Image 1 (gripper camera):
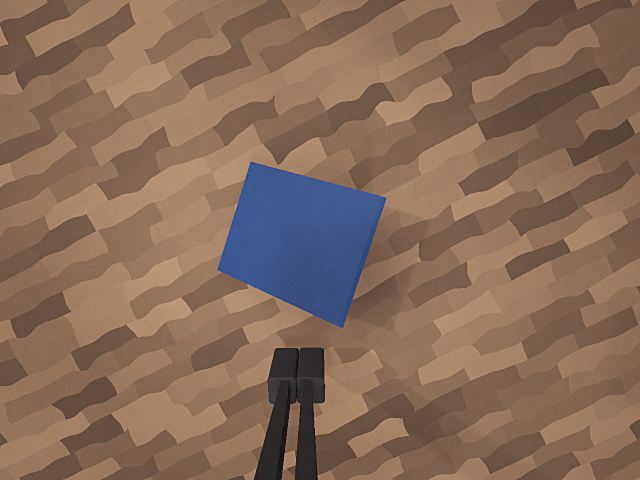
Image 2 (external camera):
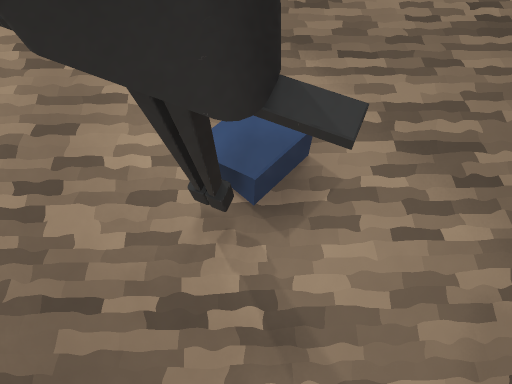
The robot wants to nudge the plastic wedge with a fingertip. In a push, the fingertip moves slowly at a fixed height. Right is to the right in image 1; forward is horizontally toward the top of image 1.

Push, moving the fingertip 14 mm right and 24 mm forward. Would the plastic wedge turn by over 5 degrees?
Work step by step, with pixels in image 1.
The push goes from (299, 359) to (332, 305).
In image 1, it goes mostly up.
The center of mass is at (311, 242).
The push's line passes right of the center of mass.
Pushing up, right of the center of mass, turns it counterclockwise.
Answer: Yes
